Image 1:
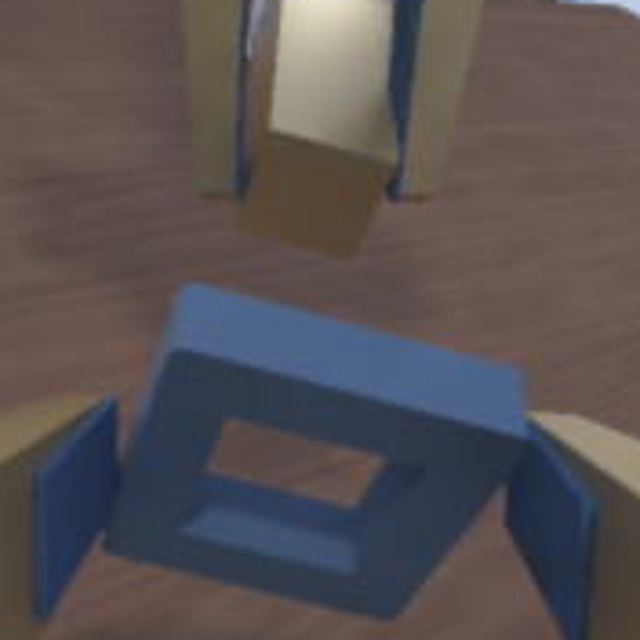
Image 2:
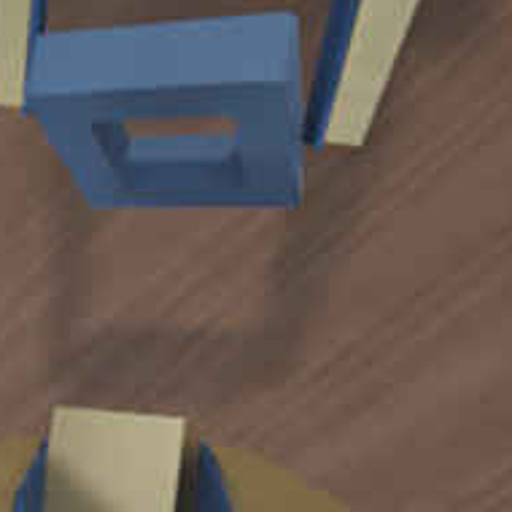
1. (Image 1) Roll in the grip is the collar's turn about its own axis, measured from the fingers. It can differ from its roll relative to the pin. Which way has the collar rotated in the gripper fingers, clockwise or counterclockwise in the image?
Clockwise
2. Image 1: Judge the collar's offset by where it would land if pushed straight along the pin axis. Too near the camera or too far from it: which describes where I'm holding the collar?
Too far from it.
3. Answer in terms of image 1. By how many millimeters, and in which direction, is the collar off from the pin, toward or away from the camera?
1.4 mm away from the camera
